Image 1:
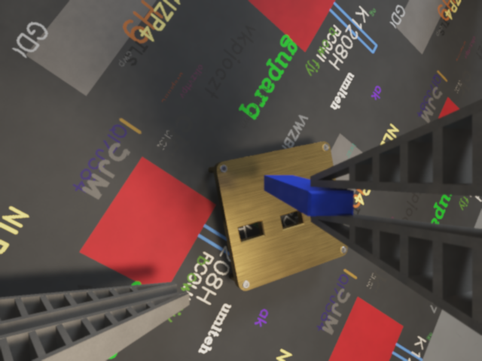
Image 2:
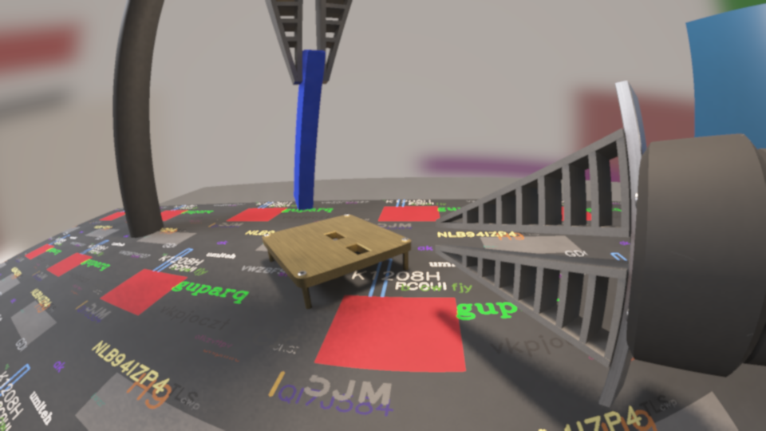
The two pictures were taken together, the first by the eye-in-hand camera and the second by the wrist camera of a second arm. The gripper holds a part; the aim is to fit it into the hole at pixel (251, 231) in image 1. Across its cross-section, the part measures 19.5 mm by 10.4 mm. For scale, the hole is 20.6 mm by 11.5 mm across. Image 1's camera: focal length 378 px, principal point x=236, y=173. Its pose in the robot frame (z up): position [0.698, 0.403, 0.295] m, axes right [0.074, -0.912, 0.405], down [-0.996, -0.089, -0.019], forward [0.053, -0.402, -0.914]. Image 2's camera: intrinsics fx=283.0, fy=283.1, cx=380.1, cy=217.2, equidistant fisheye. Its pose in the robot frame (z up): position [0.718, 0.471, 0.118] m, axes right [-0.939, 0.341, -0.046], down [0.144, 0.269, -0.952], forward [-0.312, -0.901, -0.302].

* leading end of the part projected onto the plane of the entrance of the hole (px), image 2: x=310, y=259
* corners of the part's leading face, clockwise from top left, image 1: x=265, y=176, x=290, y=176, x=290, y=188, x=265, y=188

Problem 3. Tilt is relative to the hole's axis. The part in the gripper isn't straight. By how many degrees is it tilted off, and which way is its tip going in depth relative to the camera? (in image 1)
17°, tip away from the camera
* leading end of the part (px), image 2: x=303, y=203

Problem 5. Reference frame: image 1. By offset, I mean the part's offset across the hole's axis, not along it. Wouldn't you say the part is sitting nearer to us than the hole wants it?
Yes

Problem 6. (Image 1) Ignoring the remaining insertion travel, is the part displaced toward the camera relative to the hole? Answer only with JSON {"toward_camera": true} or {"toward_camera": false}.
{"toward_camera": true}
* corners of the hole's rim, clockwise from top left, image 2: x=345, y=246, x=356, y=242, x=370, y=250, x=358, y=254
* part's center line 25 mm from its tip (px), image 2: x=304, y=171
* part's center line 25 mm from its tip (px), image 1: x=286, y=185
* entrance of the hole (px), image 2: x=357, y=248
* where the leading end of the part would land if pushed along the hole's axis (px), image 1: x=249, y=182
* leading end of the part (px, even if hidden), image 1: x=277, y=182
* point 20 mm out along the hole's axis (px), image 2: x=355, y=224
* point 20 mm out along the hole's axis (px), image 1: x=263, y=234

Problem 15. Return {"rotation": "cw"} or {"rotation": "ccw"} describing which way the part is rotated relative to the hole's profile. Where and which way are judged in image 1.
{"rotation": "cw"}

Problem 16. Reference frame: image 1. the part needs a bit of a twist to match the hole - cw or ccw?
ccw

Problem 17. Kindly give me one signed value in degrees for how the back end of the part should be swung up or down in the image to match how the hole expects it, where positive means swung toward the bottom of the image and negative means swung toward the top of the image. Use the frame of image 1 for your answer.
-7°
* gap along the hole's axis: 43.6 mm

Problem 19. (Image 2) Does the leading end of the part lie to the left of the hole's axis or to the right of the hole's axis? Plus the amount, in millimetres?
37.4 mm left

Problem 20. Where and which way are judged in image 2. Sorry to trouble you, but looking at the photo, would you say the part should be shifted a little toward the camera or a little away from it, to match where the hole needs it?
away

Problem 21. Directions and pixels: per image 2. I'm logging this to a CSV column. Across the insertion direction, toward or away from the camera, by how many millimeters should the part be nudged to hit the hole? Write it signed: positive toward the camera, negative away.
-10.4
